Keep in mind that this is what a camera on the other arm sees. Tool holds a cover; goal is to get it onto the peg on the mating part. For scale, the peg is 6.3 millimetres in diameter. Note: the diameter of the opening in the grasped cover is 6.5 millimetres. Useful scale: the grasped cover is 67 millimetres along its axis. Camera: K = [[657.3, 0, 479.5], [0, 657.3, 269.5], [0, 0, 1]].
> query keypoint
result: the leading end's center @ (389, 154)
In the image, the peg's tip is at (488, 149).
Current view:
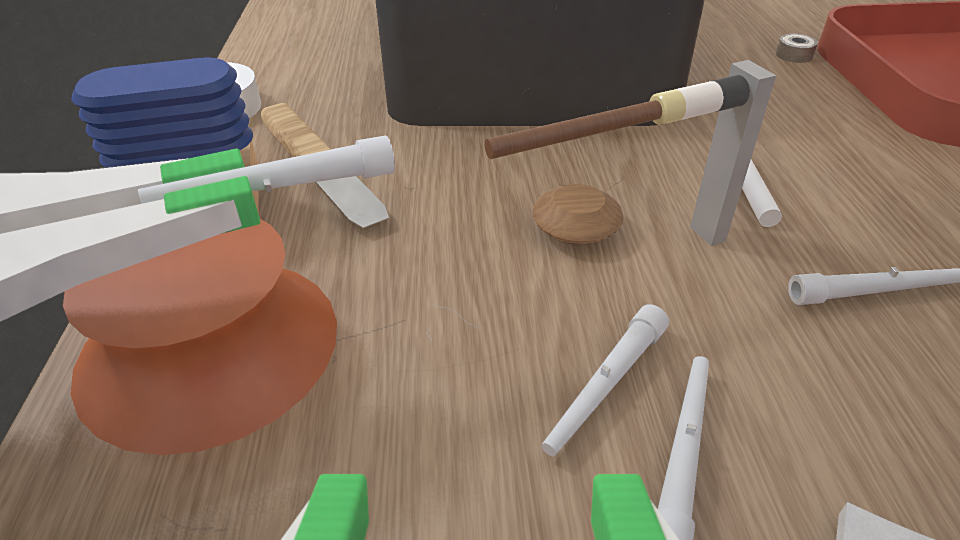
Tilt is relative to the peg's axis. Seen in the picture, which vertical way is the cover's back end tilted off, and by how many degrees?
Up, 3°

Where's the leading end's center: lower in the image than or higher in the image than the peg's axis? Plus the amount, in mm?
higher, 5 mm
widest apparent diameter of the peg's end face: 21 px
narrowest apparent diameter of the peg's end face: 7 px
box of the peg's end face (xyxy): [484, 138, 492, 159]
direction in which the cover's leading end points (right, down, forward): [0.93, -0.22, 0.30]
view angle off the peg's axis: 70°
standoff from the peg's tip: 30 mm
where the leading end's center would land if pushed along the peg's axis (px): (483, 133)
